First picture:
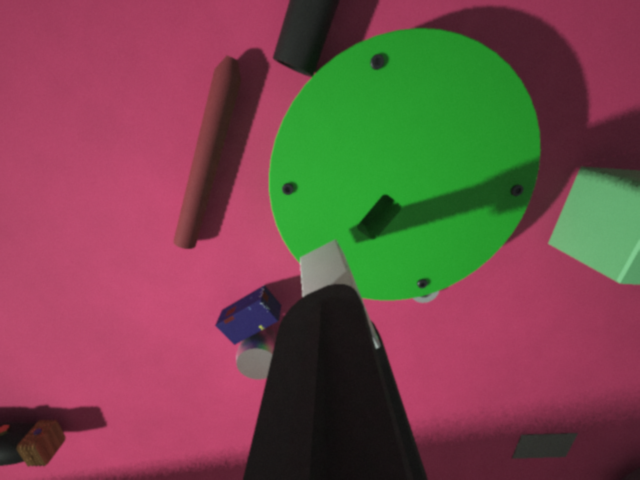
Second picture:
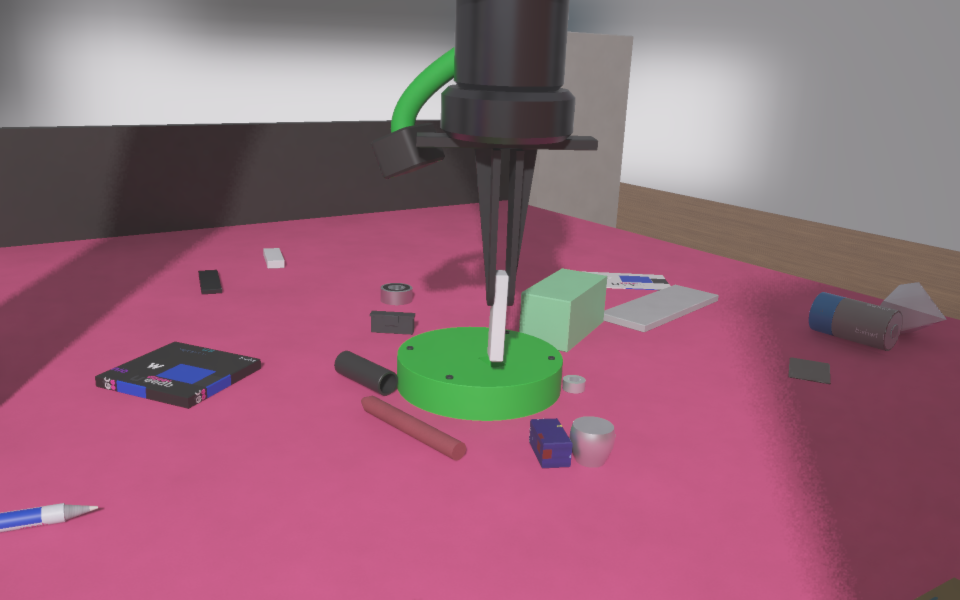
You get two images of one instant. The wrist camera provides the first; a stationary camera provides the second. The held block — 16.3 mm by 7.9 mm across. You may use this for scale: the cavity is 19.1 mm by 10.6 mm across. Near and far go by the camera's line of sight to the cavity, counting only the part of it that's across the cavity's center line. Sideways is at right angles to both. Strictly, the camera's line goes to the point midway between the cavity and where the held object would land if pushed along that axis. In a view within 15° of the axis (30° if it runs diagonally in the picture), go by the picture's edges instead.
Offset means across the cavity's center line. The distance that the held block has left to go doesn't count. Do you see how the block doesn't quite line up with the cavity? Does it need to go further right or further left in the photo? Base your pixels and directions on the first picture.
It needs to go further right.

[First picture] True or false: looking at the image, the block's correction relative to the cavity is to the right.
True

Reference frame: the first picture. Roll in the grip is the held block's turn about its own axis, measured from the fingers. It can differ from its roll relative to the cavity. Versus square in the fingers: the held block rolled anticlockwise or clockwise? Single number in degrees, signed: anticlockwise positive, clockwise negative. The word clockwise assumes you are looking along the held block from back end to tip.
0.1

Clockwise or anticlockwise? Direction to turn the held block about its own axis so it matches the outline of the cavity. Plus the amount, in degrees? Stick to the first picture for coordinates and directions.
25.9° anticlockwise

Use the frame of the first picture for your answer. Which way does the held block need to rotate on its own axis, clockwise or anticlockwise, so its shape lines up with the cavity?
anticlockwise

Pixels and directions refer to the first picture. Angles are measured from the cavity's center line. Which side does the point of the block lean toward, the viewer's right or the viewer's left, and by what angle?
The viewer's left, 3.5°

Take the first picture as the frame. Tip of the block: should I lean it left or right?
Right.

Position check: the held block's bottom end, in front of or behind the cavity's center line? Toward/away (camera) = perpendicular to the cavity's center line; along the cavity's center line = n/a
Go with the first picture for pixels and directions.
behind

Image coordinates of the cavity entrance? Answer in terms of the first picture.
(379, 217)

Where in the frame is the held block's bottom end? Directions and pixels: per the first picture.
(321, 255)

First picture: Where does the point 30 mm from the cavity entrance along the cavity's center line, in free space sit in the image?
(398, 246)

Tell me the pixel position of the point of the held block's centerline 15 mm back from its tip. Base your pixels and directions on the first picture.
(326, 274)

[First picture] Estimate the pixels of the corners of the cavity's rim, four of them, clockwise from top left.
(384, 192), (403, 207), (373, 241), (355, 227)

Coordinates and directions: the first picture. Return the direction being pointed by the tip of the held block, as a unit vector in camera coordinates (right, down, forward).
[-0.08, -0.40, 0.91]

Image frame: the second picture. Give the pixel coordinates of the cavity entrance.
(492, 361)

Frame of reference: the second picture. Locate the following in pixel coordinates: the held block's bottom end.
(494, 357)

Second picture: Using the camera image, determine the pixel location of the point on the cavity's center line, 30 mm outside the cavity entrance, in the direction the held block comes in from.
(494, 317)

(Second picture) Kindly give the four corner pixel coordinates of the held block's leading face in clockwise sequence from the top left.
(488, 353), (499, 353), (501, 361), (490, 361)

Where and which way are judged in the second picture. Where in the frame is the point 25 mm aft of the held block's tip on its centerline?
(497, 317)

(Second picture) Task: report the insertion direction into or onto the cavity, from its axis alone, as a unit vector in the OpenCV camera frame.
[-0.04, 0.96, 0.29]

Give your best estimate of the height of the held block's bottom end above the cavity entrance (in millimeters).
13.4

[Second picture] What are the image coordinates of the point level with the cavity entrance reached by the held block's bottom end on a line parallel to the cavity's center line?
(493, 377)

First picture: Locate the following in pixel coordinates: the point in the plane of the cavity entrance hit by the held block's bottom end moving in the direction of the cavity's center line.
(320, 242)
